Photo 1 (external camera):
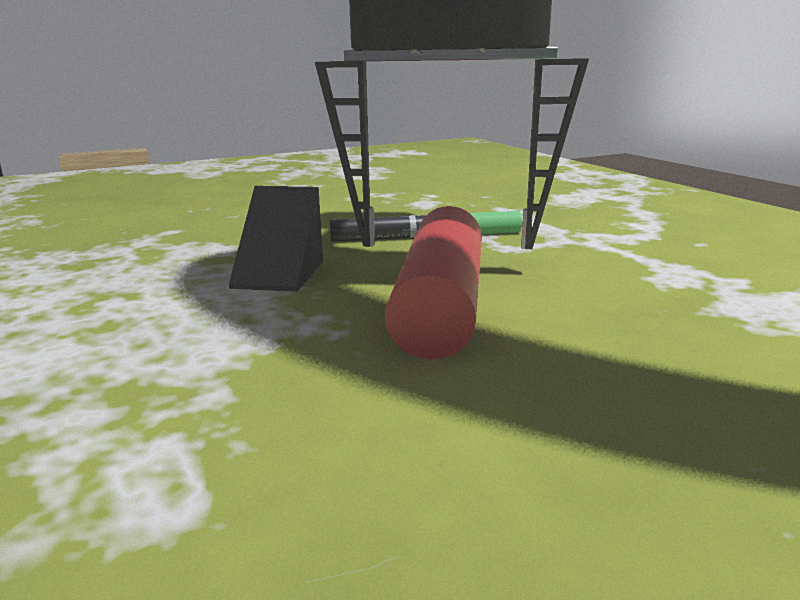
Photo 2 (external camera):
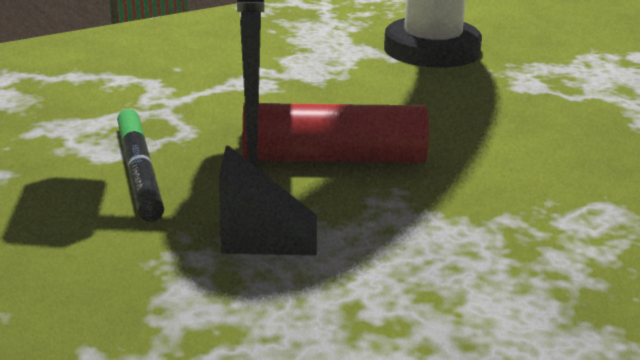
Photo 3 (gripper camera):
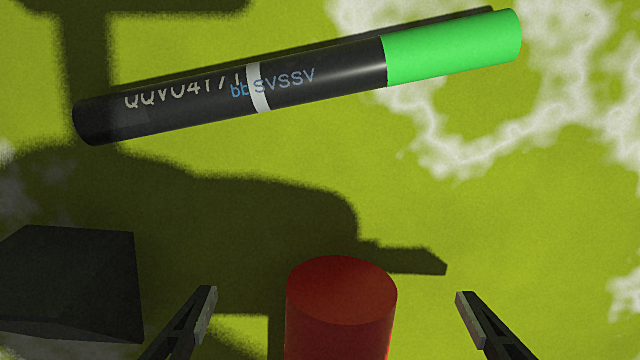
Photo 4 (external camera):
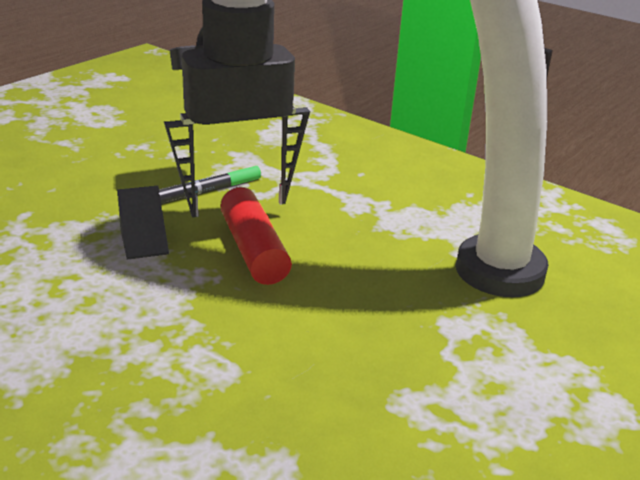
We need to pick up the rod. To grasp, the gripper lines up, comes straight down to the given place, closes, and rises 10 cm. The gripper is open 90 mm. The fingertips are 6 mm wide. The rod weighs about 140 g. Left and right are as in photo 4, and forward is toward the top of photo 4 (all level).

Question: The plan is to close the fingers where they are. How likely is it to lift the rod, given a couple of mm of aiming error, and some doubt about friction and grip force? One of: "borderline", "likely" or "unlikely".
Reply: likely
